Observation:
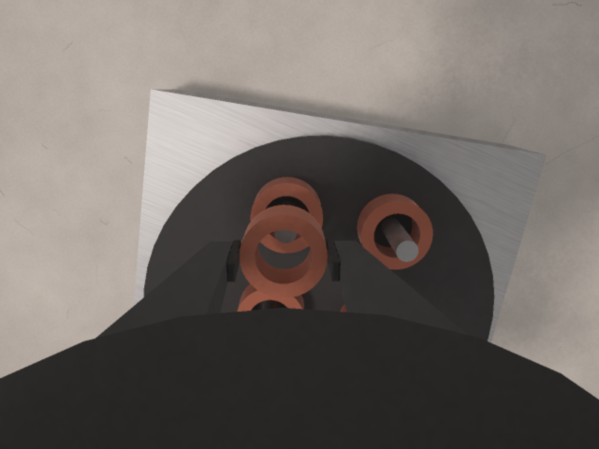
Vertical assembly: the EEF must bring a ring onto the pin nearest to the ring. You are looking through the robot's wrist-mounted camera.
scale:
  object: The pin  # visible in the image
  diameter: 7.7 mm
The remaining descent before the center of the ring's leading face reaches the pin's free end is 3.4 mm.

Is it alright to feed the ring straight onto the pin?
Yes. It's lined up and straight, so guide it straight on.

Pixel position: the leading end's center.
[284, 244]

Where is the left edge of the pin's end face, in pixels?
[274, 231]

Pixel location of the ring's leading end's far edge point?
[281, 282]

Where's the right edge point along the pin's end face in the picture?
[296, 233]

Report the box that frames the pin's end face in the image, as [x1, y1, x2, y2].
[274, 221, 296, 243]

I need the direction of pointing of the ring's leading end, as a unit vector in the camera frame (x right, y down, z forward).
[-0.01, -0.27, 0.96]

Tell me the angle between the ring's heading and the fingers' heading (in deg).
1.6°

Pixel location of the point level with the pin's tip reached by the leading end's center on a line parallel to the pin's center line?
[284, 241]
